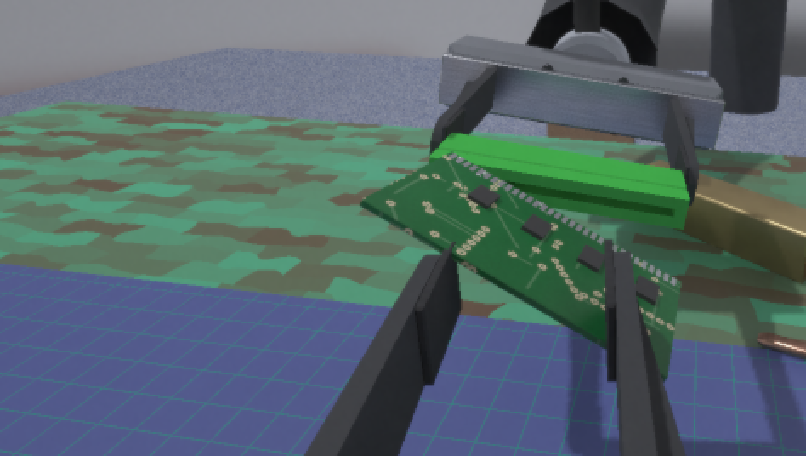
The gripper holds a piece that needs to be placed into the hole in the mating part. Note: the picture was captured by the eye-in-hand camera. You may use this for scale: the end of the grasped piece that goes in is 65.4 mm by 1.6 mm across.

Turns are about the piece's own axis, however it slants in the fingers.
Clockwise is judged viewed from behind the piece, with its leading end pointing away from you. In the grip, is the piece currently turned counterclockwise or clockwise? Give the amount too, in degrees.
clockwise, 27.8°
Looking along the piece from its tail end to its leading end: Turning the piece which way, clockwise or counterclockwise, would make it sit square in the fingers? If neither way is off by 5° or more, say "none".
counterclockwise
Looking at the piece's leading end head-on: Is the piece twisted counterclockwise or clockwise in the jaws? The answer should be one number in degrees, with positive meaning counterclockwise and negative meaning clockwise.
27.8
